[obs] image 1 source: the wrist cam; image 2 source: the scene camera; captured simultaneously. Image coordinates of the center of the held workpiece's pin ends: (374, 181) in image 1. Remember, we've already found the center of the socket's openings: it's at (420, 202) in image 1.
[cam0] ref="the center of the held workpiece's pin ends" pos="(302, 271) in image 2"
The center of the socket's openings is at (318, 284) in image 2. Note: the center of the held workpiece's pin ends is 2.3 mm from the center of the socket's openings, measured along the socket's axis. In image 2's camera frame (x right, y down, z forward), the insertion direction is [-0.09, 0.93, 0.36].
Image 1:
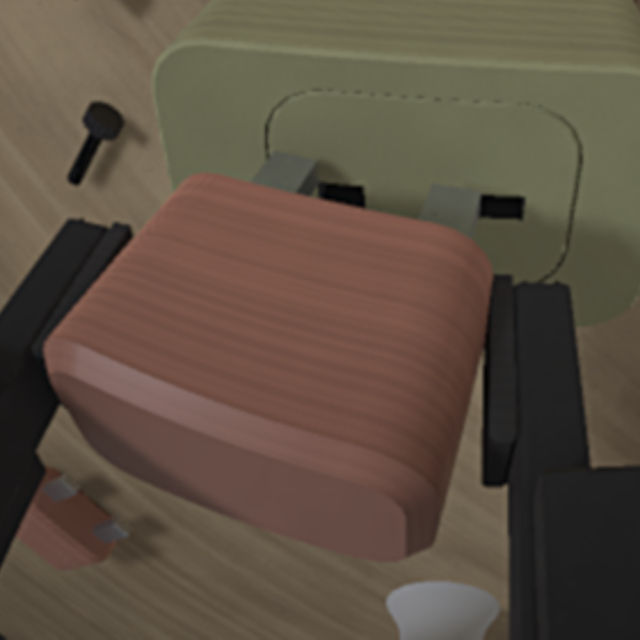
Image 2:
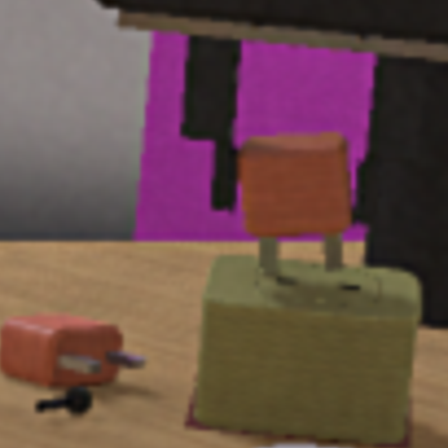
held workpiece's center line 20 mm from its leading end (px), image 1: (320, 286)
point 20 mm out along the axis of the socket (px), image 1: (405, 309)
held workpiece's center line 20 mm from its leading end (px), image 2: (298, 215)
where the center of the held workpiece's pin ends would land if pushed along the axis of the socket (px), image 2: (301, 277)
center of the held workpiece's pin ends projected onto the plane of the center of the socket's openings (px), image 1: (377, 171)

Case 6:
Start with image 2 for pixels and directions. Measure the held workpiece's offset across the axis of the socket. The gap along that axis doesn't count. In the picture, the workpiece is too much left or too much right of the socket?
Too much left

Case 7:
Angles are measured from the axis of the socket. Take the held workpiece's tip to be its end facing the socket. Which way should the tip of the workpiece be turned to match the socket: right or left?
Left

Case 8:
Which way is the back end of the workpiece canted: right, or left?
It's canted left.

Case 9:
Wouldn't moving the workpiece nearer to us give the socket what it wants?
Yes

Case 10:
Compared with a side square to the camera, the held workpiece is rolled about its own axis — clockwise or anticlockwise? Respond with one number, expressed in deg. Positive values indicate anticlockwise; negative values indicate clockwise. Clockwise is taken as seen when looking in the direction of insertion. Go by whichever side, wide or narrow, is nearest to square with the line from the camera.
-5

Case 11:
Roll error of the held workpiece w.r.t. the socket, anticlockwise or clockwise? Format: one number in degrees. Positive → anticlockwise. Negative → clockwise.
-1
